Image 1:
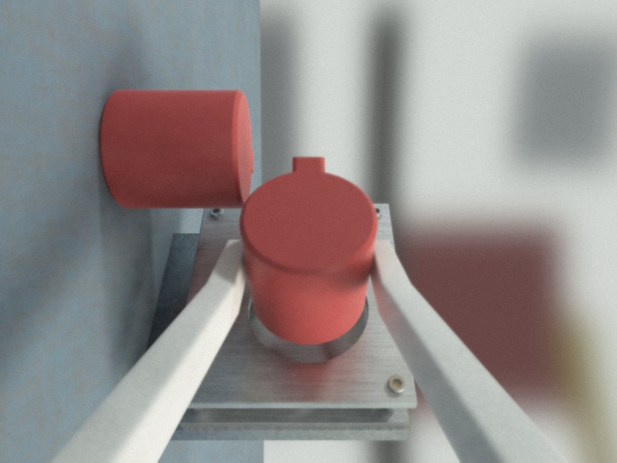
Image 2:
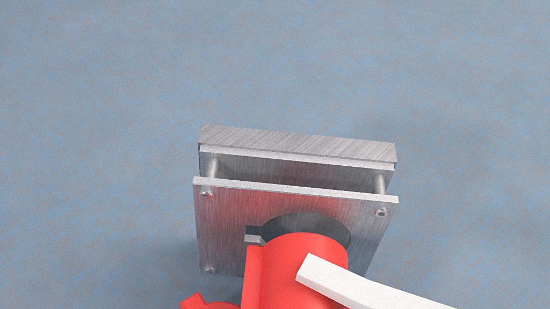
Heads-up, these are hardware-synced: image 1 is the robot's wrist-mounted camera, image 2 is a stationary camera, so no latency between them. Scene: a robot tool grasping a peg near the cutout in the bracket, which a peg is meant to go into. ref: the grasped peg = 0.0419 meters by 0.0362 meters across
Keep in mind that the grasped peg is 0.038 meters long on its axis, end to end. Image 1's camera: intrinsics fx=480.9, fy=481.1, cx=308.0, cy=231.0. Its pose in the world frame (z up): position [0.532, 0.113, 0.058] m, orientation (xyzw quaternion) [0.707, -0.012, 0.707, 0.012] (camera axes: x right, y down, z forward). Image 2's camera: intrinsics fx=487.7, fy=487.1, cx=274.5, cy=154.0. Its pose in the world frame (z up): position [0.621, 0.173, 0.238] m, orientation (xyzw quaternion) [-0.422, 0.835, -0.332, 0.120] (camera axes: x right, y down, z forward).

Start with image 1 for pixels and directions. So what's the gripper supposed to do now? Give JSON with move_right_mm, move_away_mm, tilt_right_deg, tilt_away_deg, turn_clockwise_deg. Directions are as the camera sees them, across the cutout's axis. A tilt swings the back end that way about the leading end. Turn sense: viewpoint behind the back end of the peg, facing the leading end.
{"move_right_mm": 0.0, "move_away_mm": 0.0, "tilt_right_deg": 0, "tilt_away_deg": 0, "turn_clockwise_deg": 0}
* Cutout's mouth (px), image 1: (308, 306)
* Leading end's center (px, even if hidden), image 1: (308, 294)
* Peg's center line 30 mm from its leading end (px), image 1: (308, 235)
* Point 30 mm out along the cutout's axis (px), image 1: (308, 251)
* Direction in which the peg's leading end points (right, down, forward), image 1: [0.00, 0.64, 0.77]
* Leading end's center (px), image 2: (304, 254)
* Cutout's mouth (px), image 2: (304, 239)
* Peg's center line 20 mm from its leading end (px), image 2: (303, 299)
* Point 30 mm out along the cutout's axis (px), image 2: (302, 305)
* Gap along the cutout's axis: 7.4 mm
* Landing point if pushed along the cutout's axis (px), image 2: (304, 239)
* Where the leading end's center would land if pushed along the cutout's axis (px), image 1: (308, 306)
